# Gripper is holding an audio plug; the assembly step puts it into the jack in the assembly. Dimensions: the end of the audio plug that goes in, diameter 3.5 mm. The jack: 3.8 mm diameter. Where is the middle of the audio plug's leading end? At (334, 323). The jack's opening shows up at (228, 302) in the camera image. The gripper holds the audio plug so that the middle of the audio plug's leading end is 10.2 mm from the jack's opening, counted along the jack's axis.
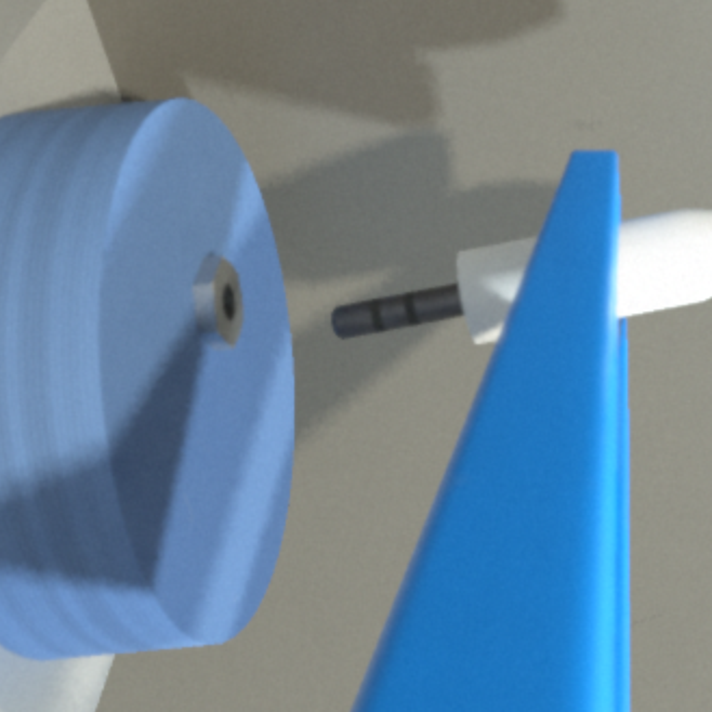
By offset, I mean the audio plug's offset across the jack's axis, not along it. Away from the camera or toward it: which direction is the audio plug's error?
Away from the camera.
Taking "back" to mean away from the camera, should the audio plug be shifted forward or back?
forward
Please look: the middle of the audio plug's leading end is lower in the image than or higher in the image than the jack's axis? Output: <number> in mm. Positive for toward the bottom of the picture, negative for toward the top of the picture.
3
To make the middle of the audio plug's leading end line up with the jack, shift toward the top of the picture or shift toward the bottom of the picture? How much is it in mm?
Up, 3 mm
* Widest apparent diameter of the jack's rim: 37 px
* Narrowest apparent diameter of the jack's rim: 12 px
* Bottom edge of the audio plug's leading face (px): (336, 335)
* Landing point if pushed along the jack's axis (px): (235, 332)
